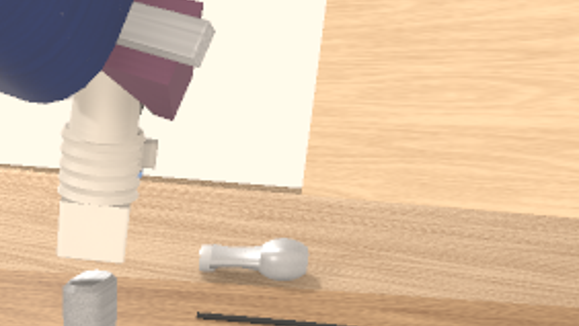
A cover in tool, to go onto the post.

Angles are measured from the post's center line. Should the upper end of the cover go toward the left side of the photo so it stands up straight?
Yes
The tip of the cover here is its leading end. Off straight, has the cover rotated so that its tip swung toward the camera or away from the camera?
Away from the camera
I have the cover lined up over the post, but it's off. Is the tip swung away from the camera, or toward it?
Away from the camera.
